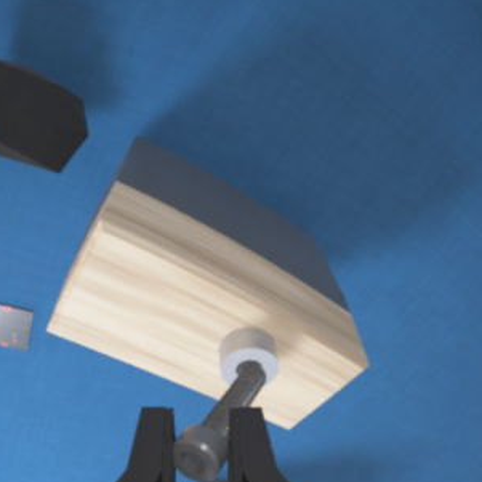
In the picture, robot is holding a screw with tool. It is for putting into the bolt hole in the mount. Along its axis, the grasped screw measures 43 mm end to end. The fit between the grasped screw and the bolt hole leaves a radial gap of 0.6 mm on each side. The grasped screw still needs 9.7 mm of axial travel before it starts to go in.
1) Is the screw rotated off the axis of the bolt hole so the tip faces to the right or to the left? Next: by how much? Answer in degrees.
21.7° right
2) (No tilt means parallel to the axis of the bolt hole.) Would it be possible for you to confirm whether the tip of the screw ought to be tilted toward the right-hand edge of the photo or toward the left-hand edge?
It ought to be tilted toward the left-hand edge.
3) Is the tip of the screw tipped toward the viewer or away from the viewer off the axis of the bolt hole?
away
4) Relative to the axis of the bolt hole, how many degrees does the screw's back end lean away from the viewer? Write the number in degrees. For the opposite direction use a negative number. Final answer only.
-19.7
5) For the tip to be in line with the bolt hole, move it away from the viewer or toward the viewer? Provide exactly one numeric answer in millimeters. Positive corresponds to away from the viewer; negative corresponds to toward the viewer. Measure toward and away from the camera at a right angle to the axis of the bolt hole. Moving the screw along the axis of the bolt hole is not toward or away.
7.4
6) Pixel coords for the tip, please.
x=254, y=375
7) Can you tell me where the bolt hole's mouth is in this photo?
x=249, y=369
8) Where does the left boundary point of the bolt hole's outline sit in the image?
x=235, y=371
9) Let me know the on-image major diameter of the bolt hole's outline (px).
28
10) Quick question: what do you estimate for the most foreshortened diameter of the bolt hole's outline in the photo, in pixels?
20
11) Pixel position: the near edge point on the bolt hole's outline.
x=248, y=359
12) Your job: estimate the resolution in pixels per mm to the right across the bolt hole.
3.1
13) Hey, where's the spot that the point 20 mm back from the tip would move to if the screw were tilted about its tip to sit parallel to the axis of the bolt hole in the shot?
x=260, y=429
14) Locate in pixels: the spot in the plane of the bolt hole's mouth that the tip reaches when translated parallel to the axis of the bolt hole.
x=252, y=353
